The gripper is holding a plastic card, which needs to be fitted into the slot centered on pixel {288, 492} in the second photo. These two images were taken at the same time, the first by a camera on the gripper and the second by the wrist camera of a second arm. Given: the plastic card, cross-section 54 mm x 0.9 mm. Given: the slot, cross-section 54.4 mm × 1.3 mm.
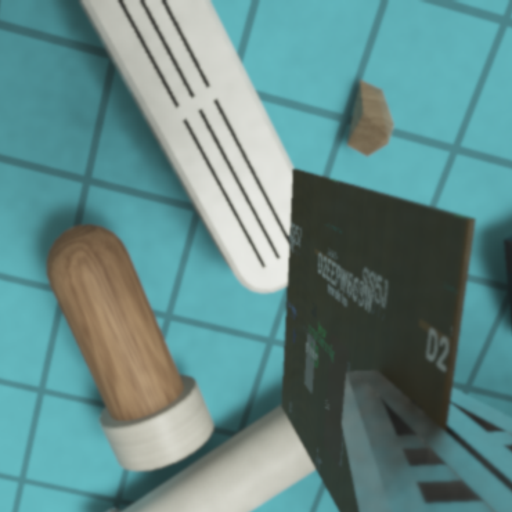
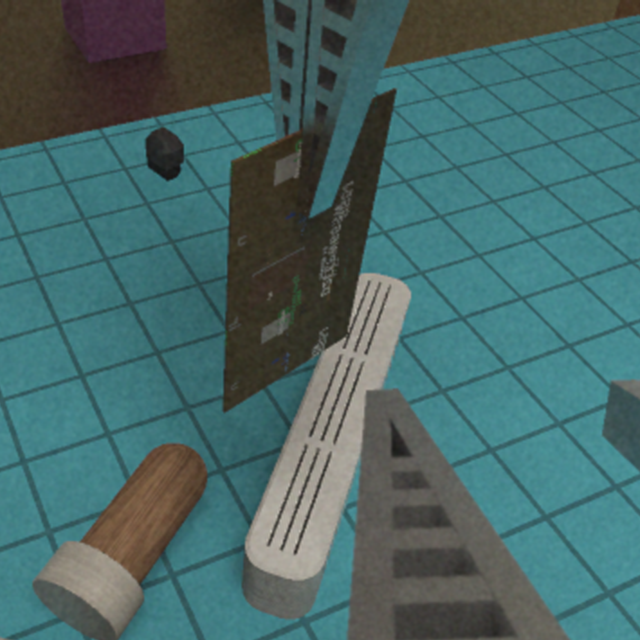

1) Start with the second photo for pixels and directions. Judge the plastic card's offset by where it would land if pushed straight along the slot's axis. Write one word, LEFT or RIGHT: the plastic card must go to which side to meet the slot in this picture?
RIGHT
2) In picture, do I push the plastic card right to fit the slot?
Yes
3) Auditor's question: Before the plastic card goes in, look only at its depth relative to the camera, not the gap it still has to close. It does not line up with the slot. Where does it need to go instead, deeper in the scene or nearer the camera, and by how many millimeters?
Deeper in the scene, 11.4 mm
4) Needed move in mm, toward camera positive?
-11.4 mm
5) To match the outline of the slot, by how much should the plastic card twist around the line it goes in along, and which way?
Anticlockwise, 30°.
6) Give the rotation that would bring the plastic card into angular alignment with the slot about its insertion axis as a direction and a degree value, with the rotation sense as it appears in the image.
anticlockwise 30 deg
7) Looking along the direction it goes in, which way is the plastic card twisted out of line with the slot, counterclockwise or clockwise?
It's twisted 30° clockwise out of line.
